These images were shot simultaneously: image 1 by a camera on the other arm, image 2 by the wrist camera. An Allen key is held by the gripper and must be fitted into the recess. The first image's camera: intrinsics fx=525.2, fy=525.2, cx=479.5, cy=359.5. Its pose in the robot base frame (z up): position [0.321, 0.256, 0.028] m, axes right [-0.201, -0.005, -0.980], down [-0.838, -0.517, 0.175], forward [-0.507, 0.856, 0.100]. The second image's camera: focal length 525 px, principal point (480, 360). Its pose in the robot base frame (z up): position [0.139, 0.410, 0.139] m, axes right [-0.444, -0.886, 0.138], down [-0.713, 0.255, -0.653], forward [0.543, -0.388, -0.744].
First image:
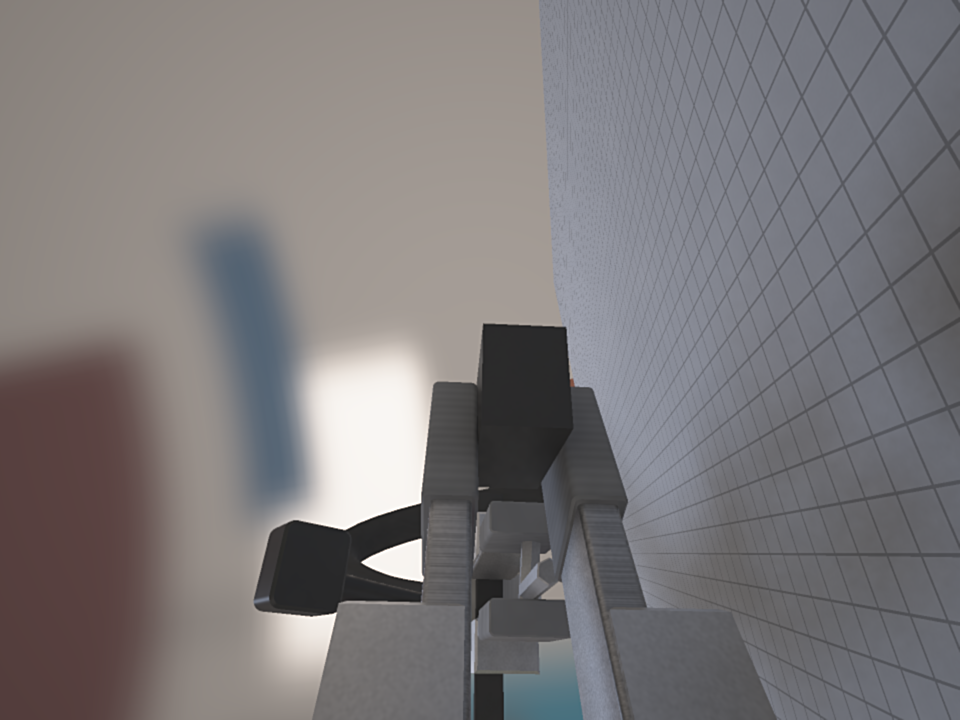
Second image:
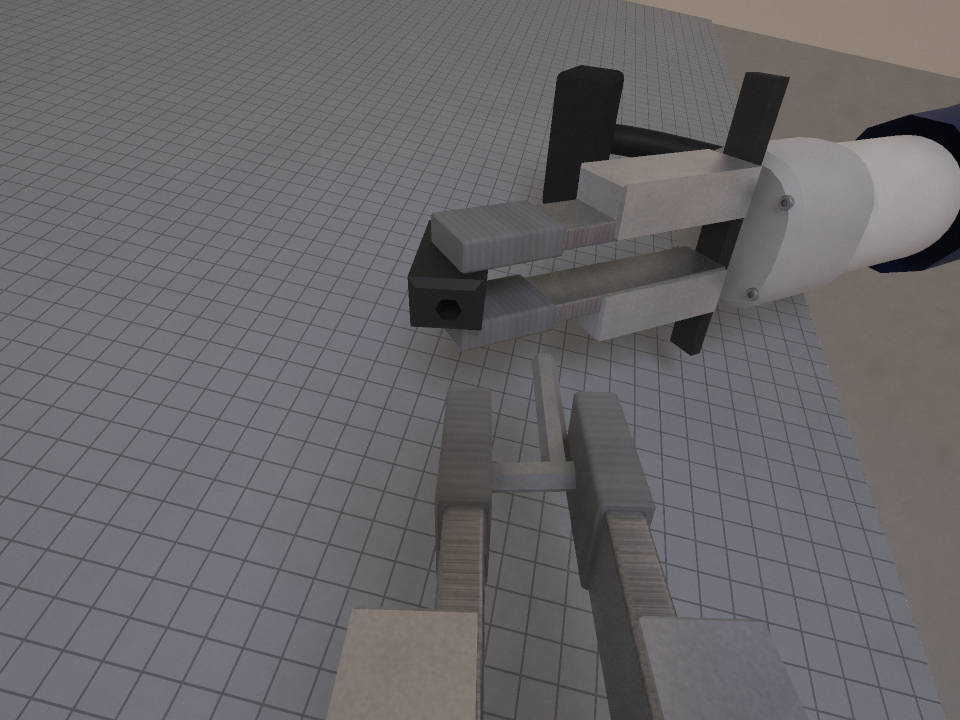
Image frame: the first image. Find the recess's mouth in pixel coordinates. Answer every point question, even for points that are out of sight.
(505, 454)
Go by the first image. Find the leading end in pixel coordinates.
(549, 571)
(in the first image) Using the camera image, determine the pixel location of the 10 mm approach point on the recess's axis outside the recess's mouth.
(502, 465)
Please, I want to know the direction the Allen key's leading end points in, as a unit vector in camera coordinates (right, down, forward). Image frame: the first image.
[0.04, -0.50, -0.87]
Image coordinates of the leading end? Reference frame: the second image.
(543, 361)
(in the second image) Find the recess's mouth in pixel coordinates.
(448, 309)
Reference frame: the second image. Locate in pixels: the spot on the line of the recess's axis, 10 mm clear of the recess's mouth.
(444, 329)
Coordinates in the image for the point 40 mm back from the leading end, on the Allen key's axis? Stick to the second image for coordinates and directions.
(557, 471)
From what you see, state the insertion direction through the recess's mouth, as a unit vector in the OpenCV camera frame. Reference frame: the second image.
[0.06, -0.58, 0.81]
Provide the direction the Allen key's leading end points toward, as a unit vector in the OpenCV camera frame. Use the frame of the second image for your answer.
[0.02, -0.59, 0.81]
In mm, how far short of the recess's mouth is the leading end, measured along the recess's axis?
6.2 mm
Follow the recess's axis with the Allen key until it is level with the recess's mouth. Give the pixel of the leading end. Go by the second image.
(542, 348)
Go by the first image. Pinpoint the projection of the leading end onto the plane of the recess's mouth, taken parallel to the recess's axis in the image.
(553, 568)
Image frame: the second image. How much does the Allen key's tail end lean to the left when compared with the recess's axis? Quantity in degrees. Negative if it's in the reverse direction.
-2
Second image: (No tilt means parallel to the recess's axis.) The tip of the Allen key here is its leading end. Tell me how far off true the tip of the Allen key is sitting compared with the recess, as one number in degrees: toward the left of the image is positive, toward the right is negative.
2°
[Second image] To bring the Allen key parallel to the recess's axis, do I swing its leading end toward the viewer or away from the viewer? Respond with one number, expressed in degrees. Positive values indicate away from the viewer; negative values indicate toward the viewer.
1
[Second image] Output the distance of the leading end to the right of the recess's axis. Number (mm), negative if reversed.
27.1
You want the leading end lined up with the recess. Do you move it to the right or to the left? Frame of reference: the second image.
Left
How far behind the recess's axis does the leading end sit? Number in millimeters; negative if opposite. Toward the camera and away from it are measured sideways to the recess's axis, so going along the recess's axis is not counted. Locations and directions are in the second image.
10.7
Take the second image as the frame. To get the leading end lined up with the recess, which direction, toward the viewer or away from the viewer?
Toward
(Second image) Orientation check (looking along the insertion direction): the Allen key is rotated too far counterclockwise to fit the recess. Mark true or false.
True
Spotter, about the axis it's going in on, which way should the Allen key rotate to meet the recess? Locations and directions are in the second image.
Clockwise
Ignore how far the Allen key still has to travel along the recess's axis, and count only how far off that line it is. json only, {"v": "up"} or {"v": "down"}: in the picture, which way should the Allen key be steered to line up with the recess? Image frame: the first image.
{"v": "up"}
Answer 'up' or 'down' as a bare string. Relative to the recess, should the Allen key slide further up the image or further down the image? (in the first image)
up
